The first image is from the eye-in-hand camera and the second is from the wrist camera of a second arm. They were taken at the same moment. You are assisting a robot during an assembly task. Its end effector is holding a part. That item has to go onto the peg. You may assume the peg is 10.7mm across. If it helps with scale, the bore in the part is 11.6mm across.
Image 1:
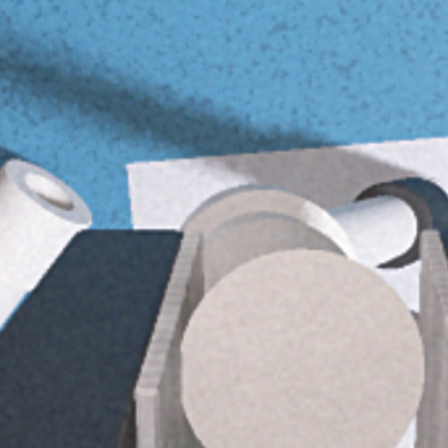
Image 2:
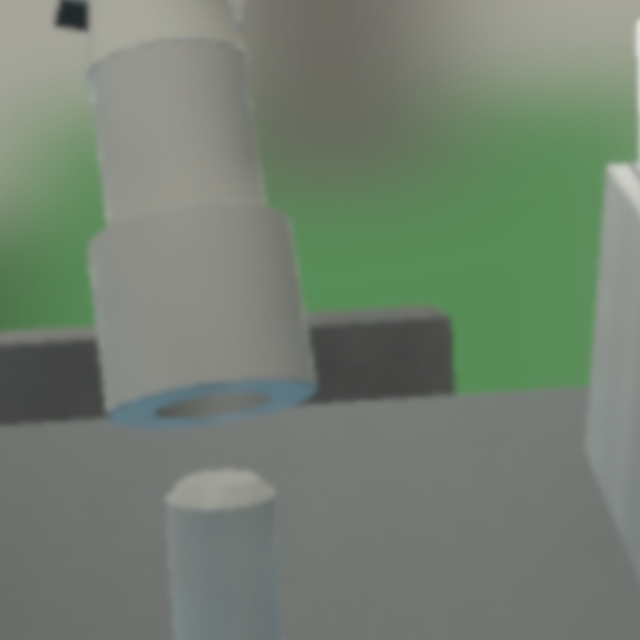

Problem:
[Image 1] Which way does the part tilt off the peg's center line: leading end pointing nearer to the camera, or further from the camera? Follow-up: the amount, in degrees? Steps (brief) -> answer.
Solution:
Leading end at (256, 269)
50 mm back along its center line: (285, 334)
If it were straight, that would be at (64, 334)
The difference has a component of 192.3 px nearer to the camera
At about 11.25 px/mm, that's 192.3 / 11.25 = 17.1 mm
Its back end leans asin(17.1 / 50) = 20° that way, so its leading end points further from the camera
Answer: Further, 20 degrees

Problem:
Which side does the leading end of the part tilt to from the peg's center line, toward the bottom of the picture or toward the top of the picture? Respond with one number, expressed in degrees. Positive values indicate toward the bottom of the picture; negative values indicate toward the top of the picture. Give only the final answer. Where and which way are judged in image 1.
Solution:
-7
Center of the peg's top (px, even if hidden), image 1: (273, 265)
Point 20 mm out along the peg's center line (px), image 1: (218, 284)
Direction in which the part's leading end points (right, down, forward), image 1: [-0.09, -0.13, 0.99]
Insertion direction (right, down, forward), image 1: [0.28, -0.13, 0.95]
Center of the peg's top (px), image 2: (219, 478)
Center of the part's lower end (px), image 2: (212, 406)
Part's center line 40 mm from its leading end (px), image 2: (162, 32)
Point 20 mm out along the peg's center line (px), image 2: (208, 275)
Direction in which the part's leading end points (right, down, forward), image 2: [0.14, 0.95, -0.27]
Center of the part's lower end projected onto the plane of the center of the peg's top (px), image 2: (216, 478)
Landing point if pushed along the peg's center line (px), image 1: (274, 263)
